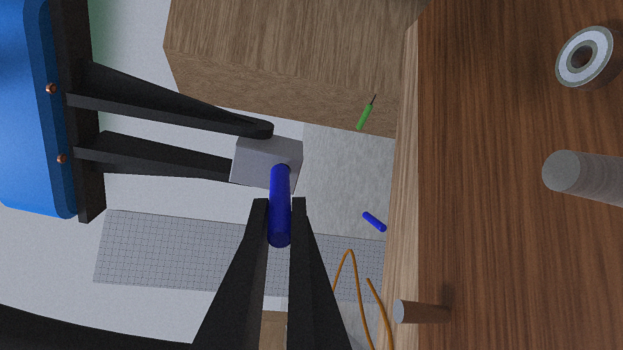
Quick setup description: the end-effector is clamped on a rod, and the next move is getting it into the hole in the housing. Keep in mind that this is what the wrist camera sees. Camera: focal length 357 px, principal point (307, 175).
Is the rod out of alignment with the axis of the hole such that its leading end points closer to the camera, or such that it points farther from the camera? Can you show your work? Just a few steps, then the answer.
If it were straight, the rod would be seen about 27° from end-on
It's seen about 25° from end-on
Its rear end leans 27 - 25 = 2° closer to the camera, so its leading end points farther from the camera
Answer: Farther
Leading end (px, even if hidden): (279, 171)
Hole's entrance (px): (281, 171)
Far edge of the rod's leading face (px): (279, 177)
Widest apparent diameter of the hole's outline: 20 px
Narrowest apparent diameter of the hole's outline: 17 px
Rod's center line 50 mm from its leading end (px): (279, 238)
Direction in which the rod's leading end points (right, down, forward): [-0.07, -0.44, 0.90]
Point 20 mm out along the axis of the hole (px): (279, 194)
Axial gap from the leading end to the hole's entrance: 1.6 mm
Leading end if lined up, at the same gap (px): (281, 173)
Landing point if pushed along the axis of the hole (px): (280, 169)
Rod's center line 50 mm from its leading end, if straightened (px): (272, 242)
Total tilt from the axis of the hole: 3°
